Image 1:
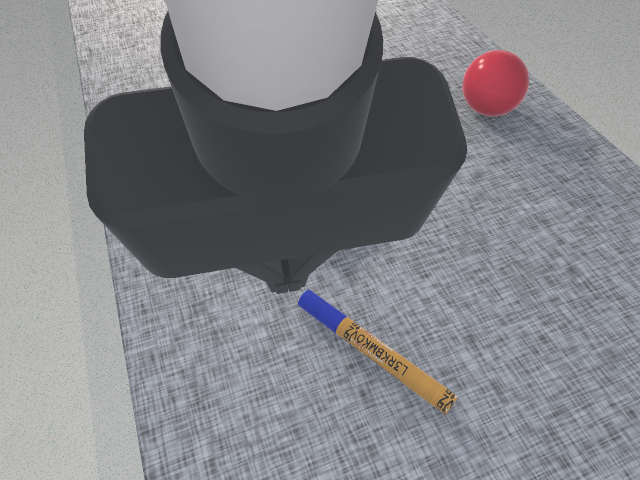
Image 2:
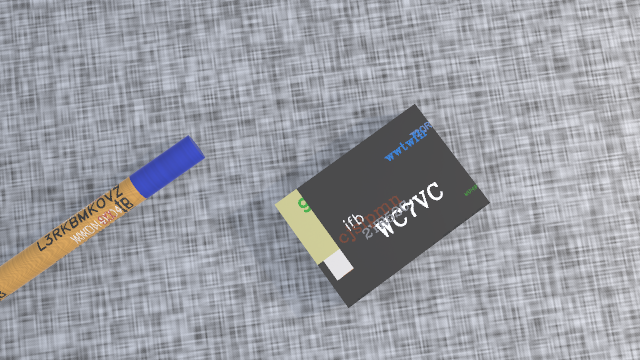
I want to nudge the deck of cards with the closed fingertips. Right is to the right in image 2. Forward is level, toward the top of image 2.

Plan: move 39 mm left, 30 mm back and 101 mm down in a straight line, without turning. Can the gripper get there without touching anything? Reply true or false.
true
